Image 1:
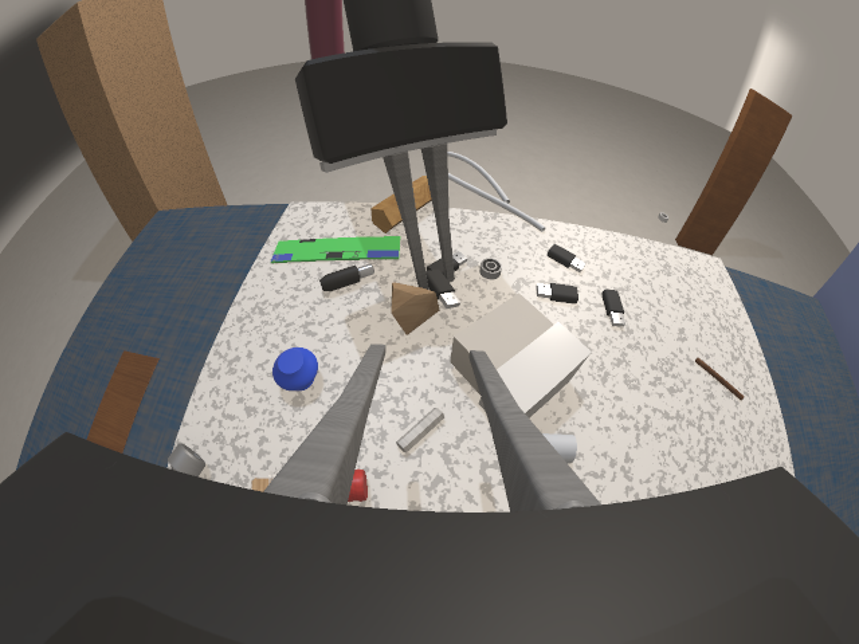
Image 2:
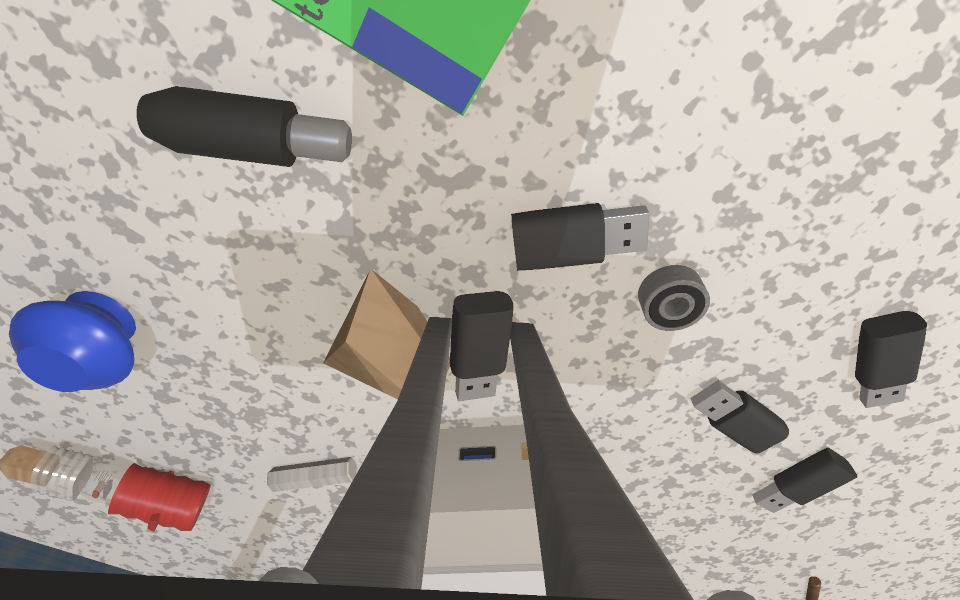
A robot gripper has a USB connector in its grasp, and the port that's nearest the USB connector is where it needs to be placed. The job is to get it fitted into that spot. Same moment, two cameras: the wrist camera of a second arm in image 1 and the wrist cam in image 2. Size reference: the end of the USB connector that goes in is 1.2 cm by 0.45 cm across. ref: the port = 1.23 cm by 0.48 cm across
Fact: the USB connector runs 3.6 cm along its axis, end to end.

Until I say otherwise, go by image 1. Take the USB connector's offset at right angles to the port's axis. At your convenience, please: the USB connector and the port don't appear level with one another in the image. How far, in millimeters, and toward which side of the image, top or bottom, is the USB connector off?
Toward the top, 2.5 mm
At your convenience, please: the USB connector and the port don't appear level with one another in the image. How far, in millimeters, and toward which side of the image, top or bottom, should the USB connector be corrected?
Toward the bottom, 2.5 mm
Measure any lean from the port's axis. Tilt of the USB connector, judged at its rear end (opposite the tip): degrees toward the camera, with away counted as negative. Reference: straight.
-5°
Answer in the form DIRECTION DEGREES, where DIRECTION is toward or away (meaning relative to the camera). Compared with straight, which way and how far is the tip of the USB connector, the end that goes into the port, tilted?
toward 5
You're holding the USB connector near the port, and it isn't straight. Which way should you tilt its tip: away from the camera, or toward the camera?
away
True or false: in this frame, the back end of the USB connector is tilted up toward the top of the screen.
True
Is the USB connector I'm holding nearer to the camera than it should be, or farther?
It's farther than it should be.
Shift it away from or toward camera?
Toward
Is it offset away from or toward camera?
Away
